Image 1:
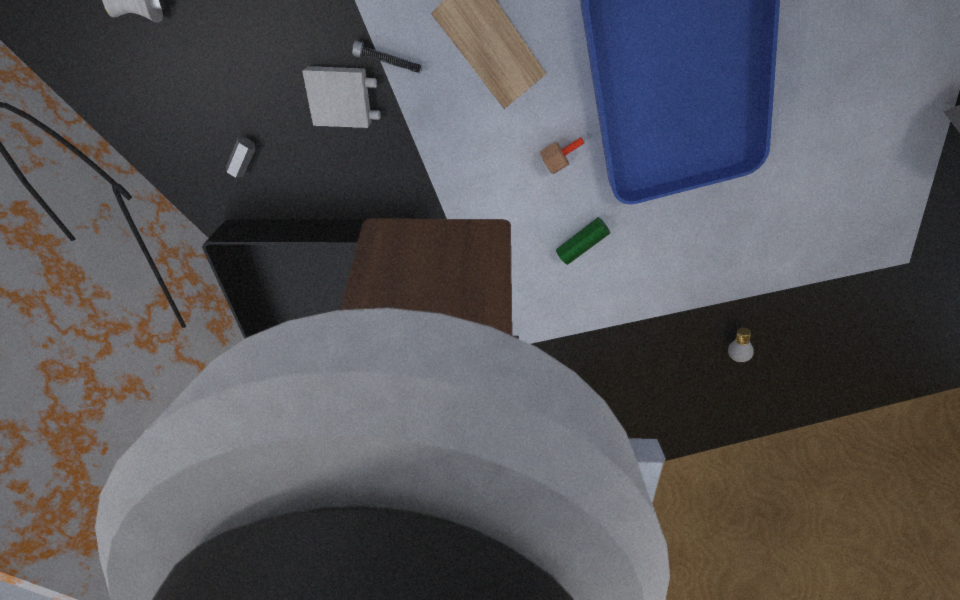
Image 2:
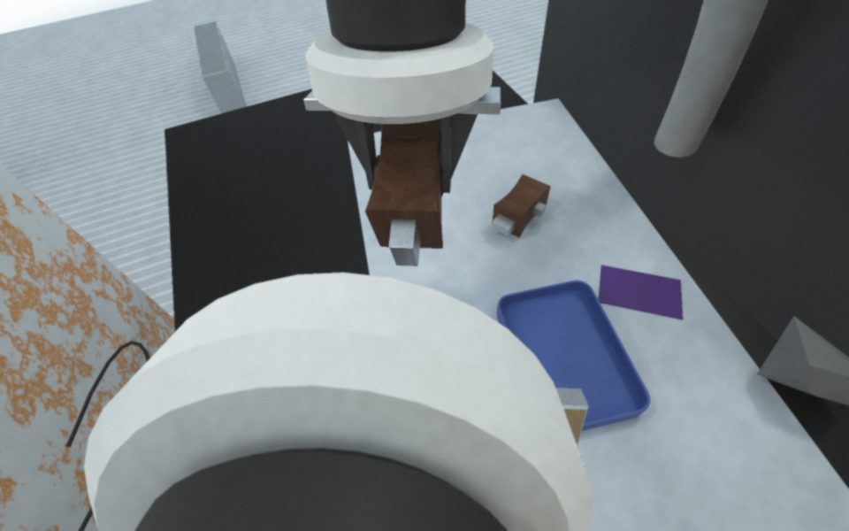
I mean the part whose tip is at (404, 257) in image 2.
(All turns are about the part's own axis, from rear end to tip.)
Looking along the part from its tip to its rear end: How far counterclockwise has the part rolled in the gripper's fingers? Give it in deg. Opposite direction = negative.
-0.1
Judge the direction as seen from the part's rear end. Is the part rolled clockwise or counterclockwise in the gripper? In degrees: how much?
0.1 degrees counterclockwise
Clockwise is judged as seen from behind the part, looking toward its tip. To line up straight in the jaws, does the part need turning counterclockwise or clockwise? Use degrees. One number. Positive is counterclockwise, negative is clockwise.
-0.1
